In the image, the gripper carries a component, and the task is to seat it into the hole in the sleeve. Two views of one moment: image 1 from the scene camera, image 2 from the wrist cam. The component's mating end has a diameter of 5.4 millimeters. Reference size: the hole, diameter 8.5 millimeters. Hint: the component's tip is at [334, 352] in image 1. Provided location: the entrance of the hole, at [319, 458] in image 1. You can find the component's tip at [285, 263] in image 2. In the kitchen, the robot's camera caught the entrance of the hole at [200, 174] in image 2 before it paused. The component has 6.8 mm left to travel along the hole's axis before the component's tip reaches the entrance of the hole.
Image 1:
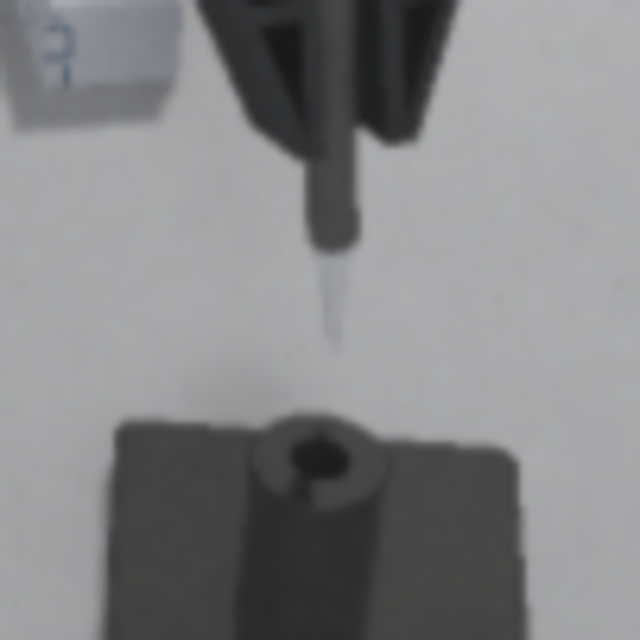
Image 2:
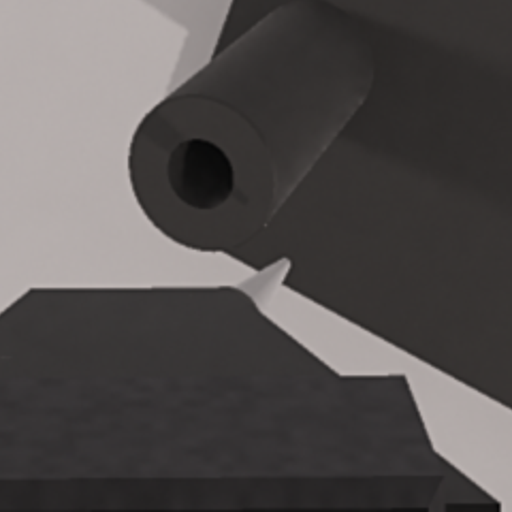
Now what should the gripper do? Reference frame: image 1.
Tilt the component's tail end 6° to the right and 2° further from the camera, pivoting on its tip. Shift the component 14.0 mm nearer to the camera. Then push it straight in.
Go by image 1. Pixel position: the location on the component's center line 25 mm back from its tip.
[332, 213]
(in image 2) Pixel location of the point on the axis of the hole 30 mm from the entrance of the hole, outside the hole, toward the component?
[103, 272]
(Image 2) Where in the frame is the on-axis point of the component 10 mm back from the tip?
[260, 289]
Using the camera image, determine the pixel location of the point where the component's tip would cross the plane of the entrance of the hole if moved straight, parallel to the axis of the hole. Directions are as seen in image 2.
[301, 240]
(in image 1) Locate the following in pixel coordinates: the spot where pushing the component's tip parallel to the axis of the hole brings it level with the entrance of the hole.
[330, 389]
